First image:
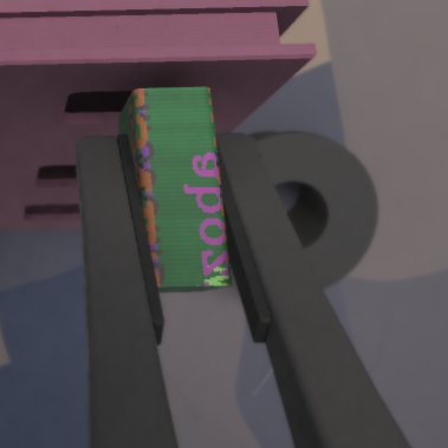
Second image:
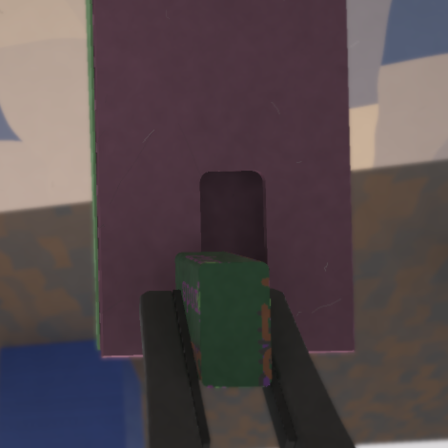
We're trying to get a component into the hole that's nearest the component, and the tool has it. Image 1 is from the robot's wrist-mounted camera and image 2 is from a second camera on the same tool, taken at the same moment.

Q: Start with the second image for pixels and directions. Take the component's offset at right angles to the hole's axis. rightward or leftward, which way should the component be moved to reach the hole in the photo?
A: rightward

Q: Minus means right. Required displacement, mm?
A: -5.6 mm

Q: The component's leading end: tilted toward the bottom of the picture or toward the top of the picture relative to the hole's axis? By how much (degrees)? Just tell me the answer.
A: 0 deg

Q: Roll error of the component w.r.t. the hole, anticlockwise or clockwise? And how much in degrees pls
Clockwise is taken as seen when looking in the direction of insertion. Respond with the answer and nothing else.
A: 0 deg

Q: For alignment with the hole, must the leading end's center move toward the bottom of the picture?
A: No

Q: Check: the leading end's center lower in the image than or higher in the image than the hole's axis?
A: Lower
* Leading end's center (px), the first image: (161, 104)
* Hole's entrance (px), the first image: (103, 108)
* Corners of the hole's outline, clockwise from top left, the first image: (69, 92), (153, 90), (133, 122), (61, 124)
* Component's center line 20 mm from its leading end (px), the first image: (175, 263)
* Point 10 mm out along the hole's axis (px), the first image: (108, 176)
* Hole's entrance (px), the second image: (233, 224)
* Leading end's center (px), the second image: (204, 301)
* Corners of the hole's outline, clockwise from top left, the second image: (199, 171), (265, 169), (267, 277), (201, 279)
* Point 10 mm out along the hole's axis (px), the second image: (248, 226)
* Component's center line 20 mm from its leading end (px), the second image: (230, 321)
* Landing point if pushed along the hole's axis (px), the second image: (201, 299)
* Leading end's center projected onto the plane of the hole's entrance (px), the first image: (159, 83)

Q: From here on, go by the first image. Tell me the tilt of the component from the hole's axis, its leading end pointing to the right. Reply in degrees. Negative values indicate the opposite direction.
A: 0

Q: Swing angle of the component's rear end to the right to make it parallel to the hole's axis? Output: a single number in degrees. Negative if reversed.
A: 0
